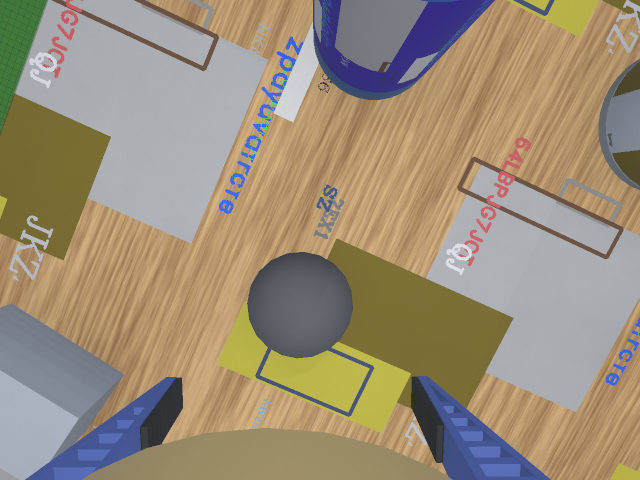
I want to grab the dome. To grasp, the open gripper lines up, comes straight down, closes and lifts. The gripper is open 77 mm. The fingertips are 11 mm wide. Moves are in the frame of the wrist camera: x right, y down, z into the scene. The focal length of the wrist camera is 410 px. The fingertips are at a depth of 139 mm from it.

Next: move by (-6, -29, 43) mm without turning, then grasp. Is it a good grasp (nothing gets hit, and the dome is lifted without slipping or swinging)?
No

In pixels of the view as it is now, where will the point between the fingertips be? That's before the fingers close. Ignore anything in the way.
(290, 290)
